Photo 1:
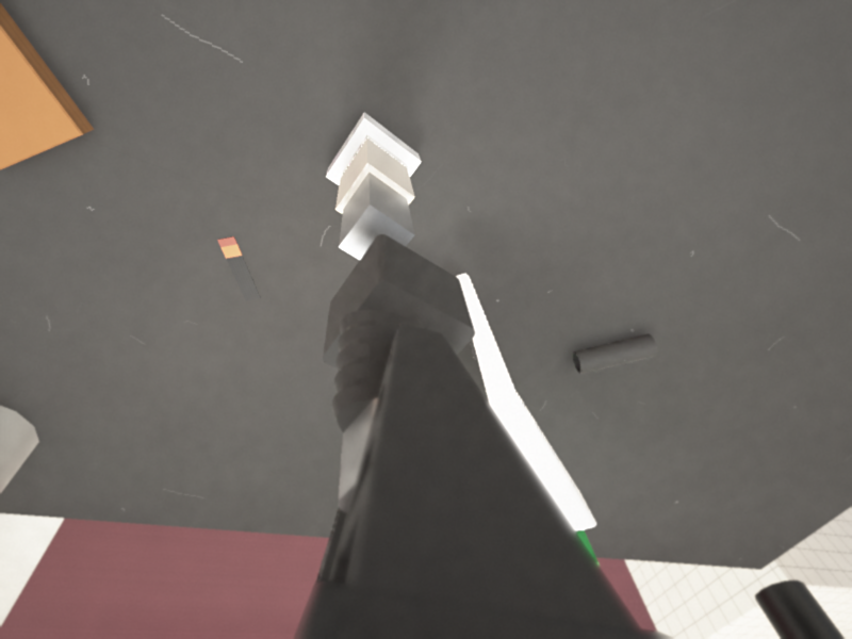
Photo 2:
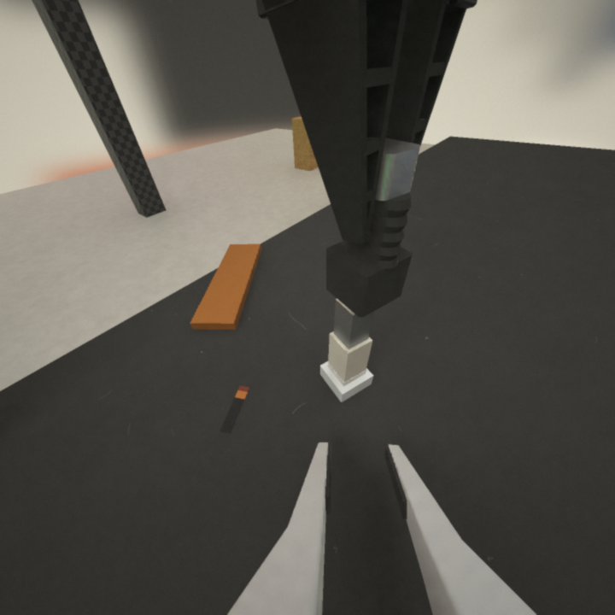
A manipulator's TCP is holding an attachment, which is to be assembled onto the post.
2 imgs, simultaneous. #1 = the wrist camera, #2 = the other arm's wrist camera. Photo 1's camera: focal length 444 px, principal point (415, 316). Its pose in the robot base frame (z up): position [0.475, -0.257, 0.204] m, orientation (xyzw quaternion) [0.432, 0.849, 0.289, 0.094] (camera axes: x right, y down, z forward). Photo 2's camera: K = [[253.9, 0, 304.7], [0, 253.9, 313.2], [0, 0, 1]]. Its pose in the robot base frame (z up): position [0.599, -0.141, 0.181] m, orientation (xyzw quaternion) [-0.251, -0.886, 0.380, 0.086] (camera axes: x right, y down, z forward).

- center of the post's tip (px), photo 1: (376, 241)
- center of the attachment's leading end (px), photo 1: (394, 293)
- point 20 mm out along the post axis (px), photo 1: (378, 274)
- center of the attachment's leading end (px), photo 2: (362, 291)
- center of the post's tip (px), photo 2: (355, 301)
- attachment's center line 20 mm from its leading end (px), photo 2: (367, 257)
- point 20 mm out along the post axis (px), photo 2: (359, 272)
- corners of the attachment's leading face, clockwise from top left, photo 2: (324, 288), (364, 269), (402, 295), (360, 319)
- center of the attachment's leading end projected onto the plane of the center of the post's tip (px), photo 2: (359, 313)
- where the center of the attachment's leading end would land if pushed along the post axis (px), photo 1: (392, 266)
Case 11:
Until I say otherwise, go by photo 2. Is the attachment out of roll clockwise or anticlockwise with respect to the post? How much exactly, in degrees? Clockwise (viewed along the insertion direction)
2.4° anticlockwise
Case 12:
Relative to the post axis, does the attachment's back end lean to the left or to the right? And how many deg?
0.9° left
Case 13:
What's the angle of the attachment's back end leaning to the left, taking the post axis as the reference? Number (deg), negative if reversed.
0.9
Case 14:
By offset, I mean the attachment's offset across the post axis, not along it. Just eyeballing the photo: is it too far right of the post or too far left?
It's too far right.
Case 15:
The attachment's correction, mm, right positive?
-3.0 mm
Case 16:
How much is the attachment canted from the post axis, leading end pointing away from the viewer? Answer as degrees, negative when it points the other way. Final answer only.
1.0
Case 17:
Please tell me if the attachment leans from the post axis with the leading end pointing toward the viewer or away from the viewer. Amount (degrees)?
1.0° away
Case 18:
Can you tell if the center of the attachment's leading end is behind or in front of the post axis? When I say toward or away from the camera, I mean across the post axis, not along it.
in front
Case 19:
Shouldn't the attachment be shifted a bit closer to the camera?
No
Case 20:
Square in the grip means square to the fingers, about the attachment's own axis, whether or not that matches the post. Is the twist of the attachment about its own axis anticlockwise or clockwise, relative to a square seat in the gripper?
clockwise
